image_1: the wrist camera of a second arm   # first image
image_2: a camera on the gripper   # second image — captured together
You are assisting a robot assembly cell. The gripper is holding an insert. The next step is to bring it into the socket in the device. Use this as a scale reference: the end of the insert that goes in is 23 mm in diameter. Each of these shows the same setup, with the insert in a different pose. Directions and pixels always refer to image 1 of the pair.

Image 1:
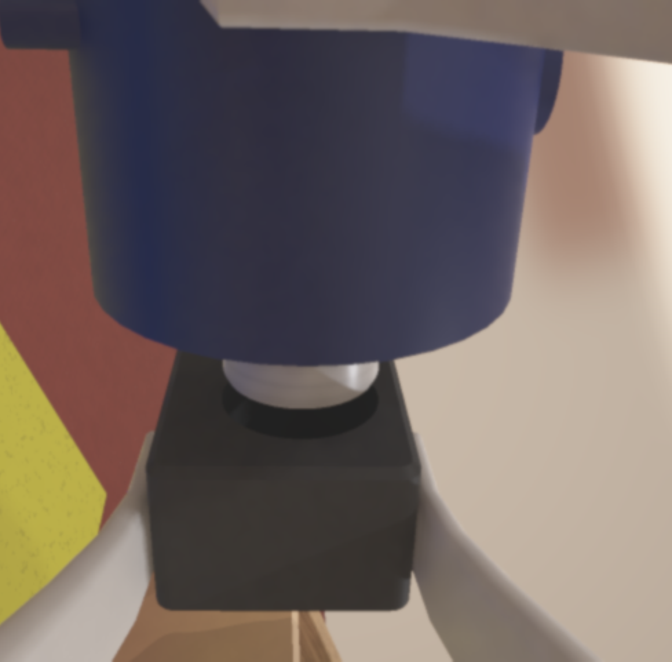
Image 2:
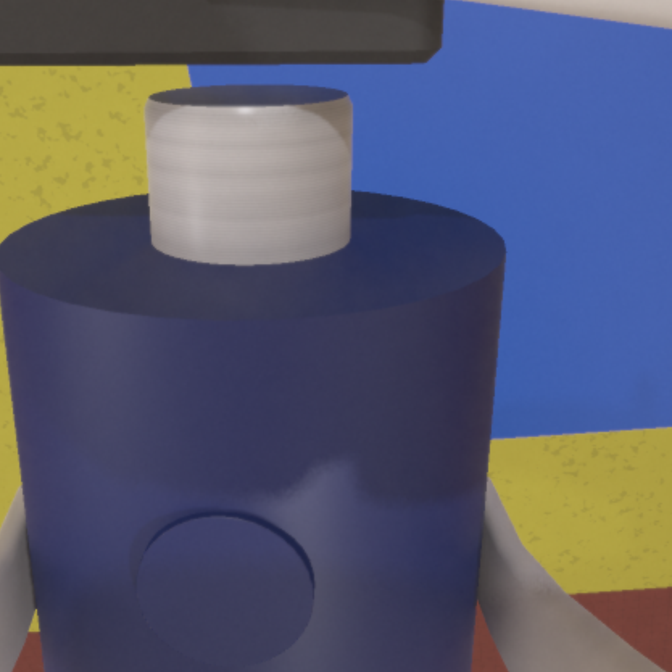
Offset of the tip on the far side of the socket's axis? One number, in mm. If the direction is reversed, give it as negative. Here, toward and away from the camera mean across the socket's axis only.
0.0
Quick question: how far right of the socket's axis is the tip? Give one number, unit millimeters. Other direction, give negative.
0.0

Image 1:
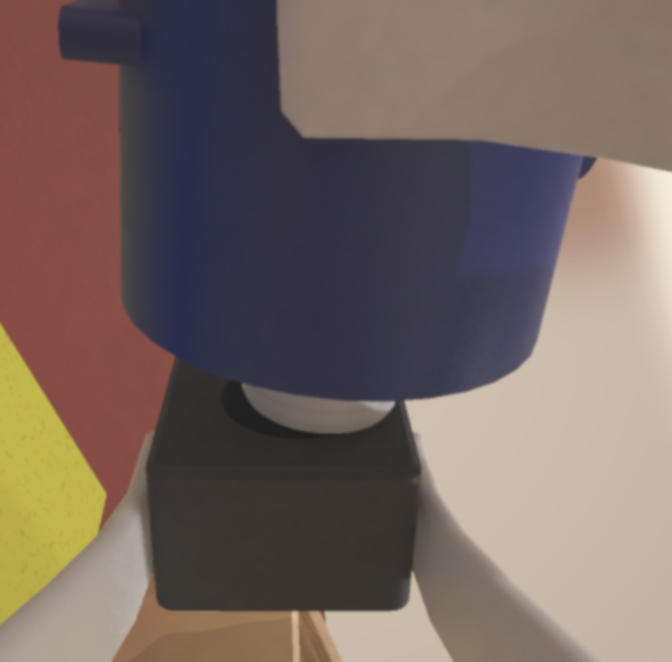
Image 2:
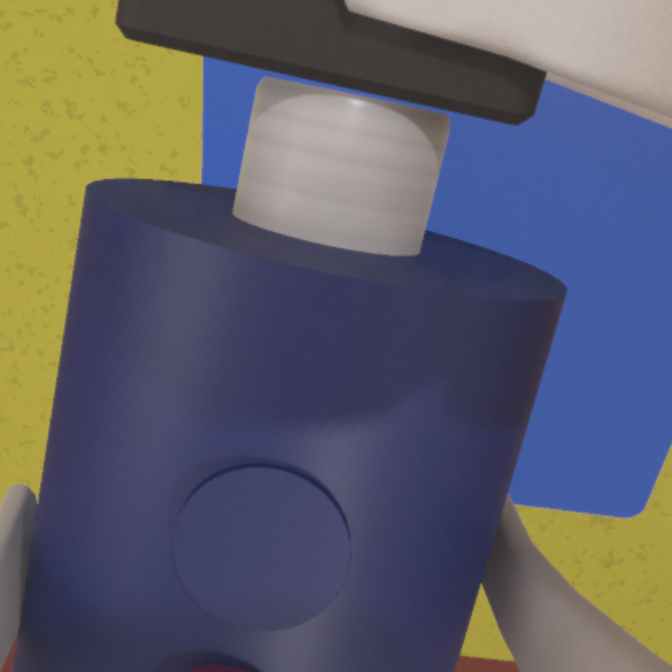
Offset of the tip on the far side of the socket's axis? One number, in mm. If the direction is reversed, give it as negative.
-1.2
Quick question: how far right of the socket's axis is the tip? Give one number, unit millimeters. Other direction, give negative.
2.7
